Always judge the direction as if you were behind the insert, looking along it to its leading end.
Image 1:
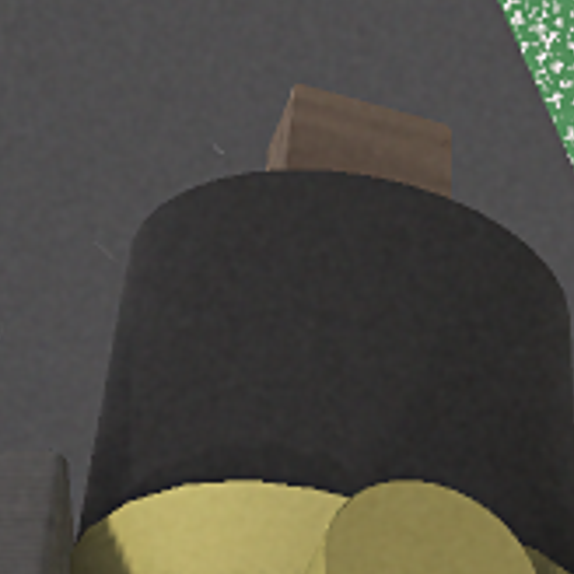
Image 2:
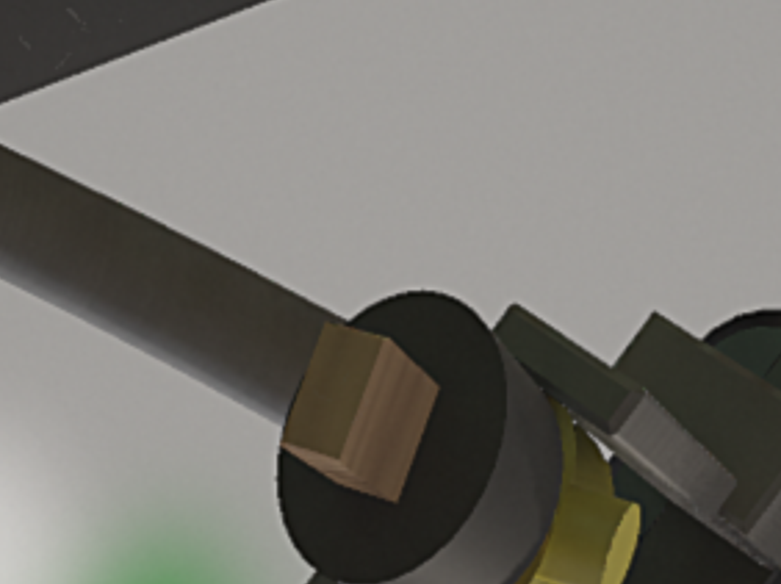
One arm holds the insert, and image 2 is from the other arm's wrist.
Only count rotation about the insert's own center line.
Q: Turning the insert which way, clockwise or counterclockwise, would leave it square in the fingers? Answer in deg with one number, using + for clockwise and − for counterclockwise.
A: -18.6
